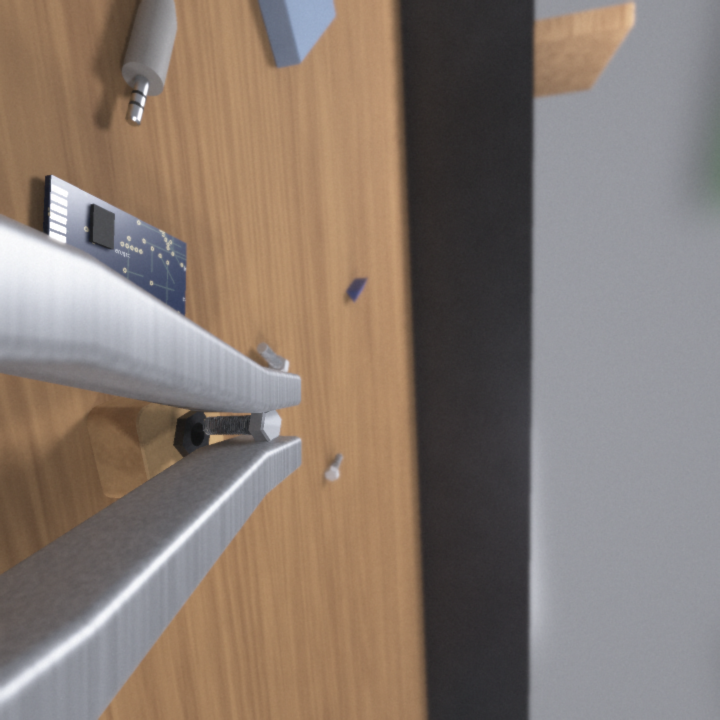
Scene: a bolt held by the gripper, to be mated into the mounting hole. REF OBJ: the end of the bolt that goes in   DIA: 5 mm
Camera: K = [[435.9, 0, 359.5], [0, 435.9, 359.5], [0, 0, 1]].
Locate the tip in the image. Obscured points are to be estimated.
[208, 425]

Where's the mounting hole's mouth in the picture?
[197, 434]

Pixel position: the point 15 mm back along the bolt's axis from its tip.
[254, 424]

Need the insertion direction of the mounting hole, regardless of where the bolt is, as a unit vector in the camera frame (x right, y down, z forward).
[-0.97, 0.02, 0.24]

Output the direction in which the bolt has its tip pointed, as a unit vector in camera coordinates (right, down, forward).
[-0.91, 0.08, 0.40]

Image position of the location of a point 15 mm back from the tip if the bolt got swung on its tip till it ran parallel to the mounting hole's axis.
[260, 426]

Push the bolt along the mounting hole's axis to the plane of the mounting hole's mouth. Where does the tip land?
[200, 425]

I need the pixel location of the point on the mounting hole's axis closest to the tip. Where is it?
[206, 434]

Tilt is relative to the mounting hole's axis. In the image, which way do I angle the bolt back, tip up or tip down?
Tip up

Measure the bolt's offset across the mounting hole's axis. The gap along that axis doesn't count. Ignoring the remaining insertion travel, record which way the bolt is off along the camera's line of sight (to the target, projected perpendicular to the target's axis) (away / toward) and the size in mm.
Away, 0.8 mm

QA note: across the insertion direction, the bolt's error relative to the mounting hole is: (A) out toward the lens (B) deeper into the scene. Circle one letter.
B

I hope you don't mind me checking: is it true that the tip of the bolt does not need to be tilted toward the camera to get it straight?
No

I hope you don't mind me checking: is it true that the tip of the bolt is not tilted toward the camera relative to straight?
Yes
